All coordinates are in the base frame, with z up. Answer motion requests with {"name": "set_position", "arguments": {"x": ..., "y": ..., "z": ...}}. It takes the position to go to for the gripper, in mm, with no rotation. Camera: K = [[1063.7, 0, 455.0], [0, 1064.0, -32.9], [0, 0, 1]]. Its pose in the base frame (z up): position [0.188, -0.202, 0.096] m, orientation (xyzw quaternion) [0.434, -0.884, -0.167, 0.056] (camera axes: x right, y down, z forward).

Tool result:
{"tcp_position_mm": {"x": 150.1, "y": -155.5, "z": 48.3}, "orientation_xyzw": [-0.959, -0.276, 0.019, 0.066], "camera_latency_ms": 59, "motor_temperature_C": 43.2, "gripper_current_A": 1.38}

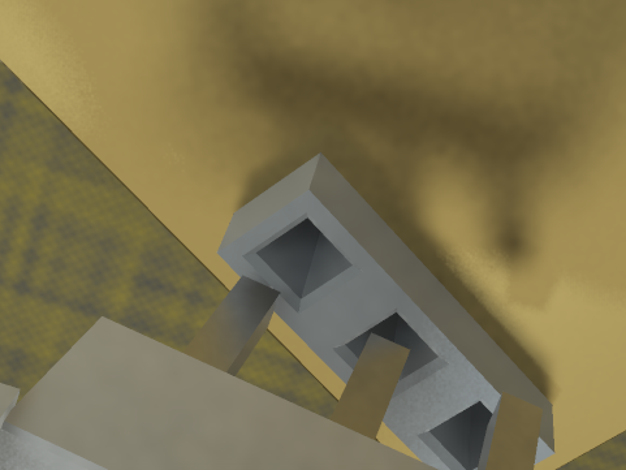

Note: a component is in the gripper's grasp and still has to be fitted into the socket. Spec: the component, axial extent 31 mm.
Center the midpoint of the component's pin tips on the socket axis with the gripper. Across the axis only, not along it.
{"name": "set_position", "arguments": {"x": 147.8, "y": -154.0, "z": 48.3}}
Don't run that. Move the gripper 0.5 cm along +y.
{"name": "set_position", "arguments": {"x": 150.1, "y": -150.5, "z": 48.3}}
